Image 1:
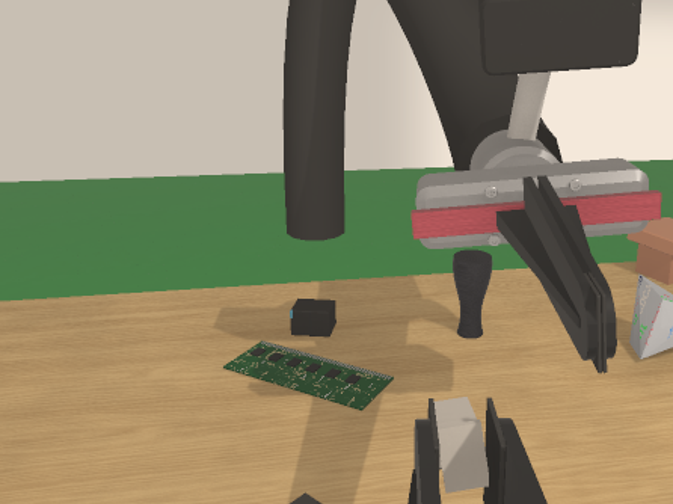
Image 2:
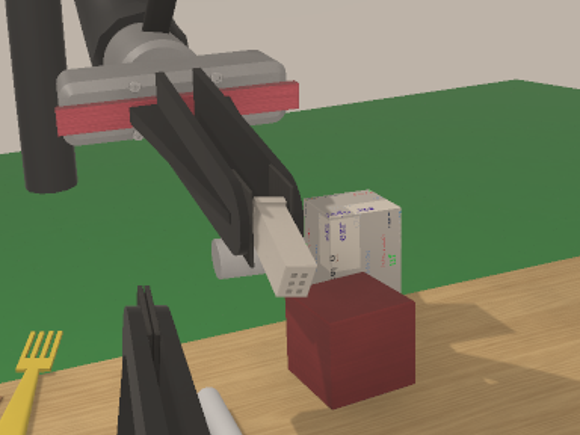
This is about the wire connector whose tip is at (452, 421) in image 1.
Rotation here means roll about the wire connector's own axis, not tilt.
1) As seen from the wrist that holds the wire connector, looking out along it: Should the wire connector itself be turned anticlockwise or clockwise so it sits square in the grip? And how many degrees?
clockwise, 8°
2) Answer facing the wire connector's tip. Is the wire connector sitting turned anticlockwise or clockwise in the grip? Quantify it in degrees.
clockwise, 8°
